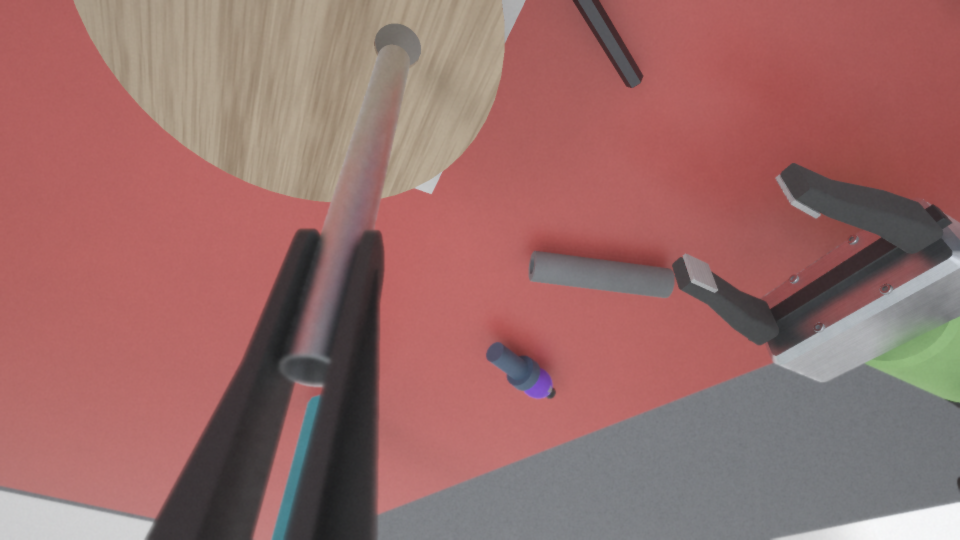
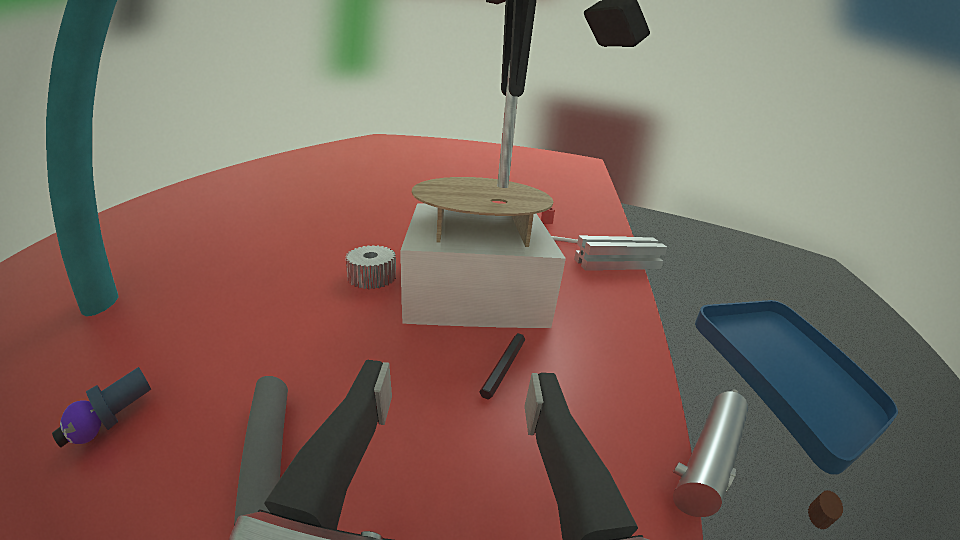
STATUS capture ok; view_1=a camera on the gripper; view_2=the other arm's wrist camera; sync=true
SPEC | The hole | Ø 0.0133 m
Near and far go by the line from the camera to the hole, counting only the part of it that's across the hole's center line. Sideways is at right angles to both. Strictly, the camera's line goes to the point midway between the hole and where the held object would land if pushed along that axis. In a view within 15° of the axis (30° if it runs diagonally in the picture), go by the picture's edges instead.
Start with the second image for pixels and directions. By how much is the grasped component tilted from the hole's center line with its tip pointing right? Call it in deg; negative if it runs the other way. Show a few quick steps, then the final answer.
Tip at (502, 186)
50 mm back along its center line: (509, 120)
If it were straight, that would be at (509, 120)
The difference has a component of 0.2 px right
At about 1.39 px/mm, that's 0.2 / 1.39 = 0.1 mm
Its back end leans asin(0.1 / 50) = 0° that way
So: 0
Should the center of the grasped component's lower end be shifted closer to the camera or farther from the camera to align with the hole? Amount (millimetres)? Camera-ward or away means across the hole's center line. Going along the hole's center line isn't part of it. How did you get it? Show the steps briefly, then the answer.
The second image: tip at (502, 186), hole at (499, 201)
The first image: tip at (393, 60), hole at (397, 47)
Let g be the gap along the axis, d the offset away from the second image's camera, and s the offset to the right in the second image
s ≈ 1.6 mm
In the second image it looks 11.2 mm out along the axis: 0.97 g + 0.26 d = 11.2
In the first image it looks -0.1 mm across the axis (right is positive): -0.98 d + 0.19 s = -0.1
Solving: g = 11.4 mm, d = 0.4 mm
So: 0.4 mm closer
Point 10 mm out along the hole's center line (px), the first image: (393, 64)
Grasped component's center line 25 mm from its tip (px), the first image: (380, 110)
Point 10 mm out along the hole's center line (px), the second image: (500, 188)
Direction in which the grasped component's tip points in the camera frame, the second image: [-0.08, 0.89, 0.44]
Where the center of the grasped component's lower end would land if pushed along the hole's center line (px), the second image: (501, 201)
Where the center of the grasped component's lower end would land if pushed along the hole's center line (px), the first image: (399, 41)
